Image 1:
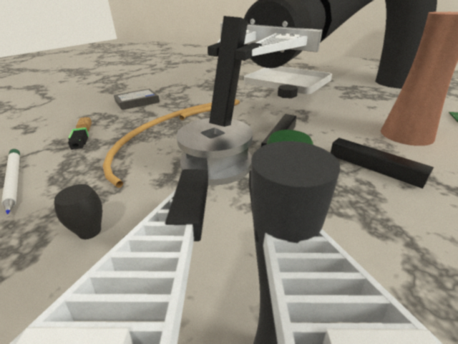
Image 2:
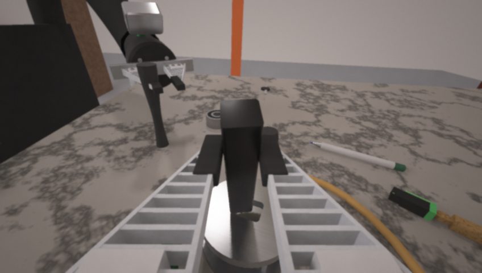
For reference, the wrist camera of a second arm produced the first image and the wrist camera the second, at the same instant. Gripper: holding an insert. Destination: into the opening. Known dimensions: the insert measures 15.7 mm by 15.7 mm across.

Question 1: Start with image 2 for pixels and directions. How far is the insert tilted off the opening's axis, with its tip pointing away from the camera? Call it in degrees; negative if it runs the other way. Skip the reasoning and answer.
17
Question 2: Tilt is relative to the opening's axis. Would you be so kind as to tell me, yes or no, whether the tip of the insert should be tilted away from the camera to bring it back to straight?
No
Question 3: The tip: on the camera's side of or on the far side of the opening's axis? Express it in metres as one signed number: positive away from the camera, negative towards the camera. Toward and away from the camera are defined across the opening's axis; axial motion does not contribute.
-0.0022
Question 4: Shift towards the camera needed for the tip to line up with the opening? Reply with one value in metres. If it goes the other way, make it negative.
-0.0022
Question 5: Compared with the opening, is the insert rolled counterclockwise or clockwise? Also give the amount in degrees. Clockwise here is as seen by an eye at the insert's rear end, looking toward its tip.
Counterclockwise, 25°
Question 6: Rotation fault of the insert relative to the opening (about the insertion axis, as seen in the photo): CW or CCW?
CCW
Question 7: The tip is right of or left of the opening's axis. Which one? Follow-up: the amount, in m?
Left, 0.0074 m
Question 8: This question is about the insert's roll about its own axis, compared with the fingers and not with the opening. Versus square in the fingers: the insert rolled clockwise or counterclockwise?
Counterclockwise
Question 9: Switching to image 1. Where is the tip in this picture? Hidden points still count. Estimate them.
[220, 124]
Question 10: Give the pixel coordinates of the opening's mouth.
[212, 132]
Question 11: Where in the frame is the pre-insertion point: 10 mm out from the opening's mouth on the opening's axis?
[212, 122]
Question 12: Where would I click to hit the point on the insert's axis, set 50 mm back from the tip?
[229, 64]
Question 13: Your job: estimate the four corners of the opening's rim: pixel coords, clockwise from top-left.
[199, 132], [214, 127], [226, 133], [210, 139]
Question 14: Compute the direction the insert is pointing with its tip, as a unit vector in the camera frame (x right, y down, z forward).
[-0.16, 0.93, 0.34]
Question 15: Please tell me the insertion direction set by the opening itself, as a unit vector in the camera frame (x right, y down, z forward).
[0.02, 0.83, 0.56]
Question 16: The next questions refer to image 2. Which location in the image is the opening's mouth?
[249, 208]
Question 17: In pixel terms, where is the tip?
[240, 201]
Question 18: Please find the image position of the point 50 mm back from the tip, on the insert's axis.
[240, 161]
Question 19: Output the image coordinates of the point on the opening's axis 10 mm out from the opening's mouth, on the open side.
[250, 199]
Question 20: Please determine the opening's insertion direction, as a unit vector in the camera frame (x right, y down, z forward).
[-0.05, 0.85, 0.52]
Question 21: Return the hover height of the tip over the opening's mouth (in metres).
0.0097 m
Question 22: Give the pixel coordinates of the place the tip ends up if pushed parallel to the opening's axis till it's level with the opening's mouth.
[239, 210]
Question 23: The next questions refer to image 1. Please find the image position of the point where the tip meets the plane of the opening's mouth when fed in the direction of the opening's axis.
[220, 133]
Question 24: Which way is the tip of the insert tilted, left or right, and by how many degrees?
Left, 11 degrees
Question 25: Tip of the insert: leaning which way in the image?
Left
